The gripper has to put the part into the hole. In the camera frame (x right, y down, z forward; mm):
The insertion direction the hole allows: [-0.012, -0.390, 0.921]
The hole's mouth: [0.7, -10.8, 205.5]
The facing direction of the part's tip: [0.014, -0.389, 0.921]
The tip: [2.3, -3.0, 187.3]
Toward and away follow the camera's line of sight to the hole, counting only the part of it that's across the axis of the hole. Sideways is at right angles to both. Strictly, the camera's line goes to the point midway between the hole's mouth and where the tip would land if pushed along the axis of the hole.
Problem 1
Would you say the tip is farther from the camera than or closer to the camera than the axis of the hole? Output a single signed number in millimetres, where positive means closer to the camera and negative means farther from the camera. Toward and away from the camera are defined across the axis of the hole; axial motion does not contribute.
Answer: -0.2
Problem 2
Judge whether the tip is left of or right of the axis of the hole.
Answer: right
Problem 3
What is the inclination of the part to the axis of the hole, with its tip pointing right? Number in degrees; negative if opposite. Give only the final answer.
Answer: 1.5
